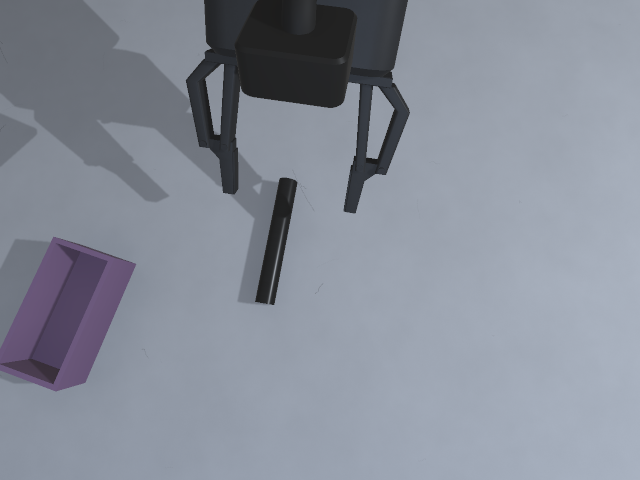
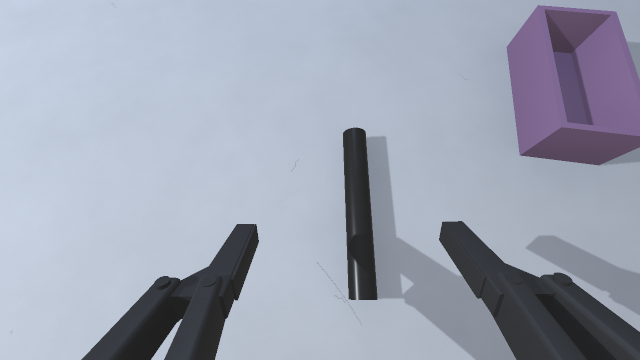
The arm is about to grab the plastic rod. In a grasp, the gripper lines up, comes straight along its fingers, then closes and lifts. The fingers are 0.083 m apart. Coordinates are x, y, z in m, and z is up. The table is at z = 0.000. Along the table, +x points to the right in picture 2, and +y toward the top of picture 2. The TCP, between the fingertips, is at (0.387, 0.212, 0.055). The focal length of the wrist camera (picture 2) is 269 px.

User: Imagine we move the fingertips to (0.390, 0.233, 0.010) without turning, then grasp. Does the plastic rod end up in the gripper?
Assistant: Yes

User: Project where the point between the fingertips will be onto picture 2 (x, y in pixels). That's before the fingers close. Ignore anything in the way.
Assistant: (347, 213)

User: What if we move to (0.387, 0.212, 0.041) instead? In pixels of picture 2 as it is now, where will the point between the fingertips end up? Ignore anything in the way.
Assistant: (346, 237)

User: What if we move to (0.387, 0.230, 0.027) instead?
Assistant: (344, 210)
